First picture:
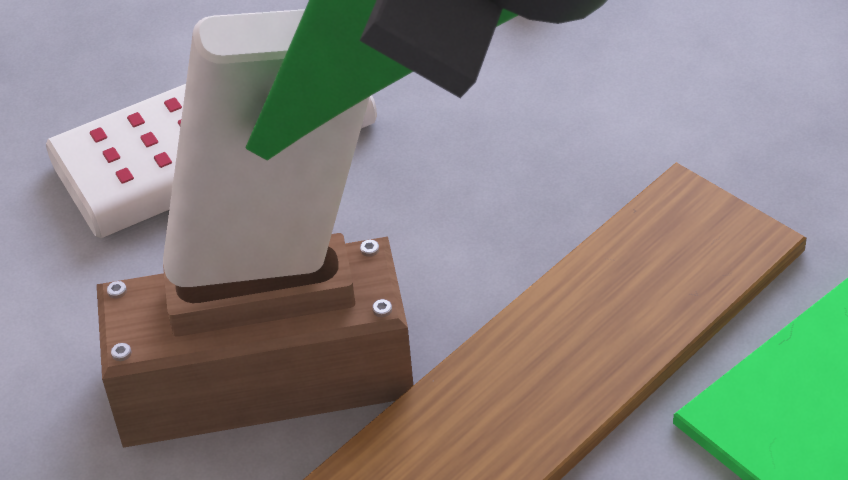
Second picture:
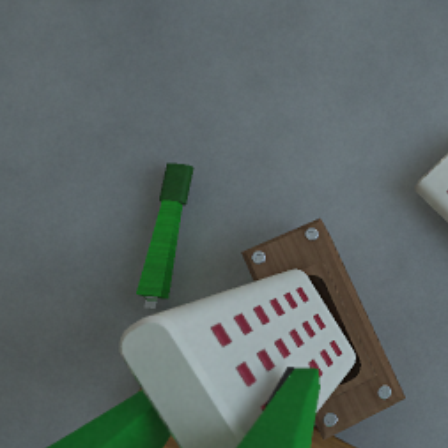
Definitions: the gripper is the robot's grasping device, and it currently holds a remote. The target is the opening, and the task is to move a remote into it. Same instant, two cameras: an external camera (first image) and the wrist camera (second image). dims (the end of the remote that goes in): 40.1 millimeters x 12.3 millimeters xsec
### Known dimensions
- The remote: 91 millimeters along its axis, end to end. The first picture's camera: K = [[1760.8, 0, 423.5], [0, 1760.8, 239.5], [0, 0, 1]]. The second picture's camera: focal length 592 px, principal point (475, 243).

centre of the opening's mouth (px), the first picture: (257, 273)
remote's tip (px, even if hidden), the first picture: (244, 261)
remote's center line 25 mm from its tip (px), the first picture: (255, 206)
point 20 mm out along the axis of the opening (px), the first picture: (246, 218)
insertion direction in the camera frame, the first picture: [0.06, 0.68, 0.73]
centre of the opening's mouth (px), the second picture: (324, 328)
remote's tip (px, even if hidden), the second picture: (316, 321)
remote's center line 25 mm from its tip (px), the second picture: (294, 337)
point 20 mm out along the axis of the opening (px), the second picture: (315, 323)
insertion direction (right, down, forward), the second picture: [-0.10, 0.23, 0.97]
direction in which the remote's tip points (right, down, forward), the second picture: [0.00, -0.06, 1.00]
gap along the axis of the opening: 6 mm
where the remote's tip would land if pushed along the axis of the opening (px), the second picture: (319, 323)
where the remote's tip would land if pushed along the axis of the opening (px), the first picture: (247, 277)
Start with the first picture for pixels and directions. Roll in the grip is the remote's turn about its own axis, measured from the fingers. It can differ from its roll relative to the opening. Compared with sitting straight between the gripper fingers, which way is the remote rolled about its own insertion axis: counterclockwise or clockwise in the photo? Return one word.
counterclockwise
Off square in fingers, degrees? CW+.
-31°
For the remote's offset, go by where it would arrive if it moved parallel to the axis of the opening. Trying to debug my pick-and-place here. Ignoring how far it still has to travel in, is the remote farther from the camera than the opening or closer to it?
Closer
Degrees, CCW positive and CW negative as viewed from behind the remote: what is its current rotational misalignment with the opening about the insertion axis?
5°
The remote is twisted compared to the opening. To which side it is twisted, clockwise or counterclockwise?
Counterclockwise
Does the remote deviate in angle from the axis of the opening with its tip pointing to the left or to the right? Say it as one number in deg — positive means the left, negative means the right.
12
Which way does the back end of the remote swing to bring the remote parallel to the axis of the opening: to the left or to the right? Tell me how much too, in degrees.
12° left
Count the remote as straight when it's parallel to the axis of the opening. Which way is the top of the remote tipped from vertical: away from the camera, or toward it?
toward
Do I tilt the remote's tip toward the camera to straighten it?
Yes.
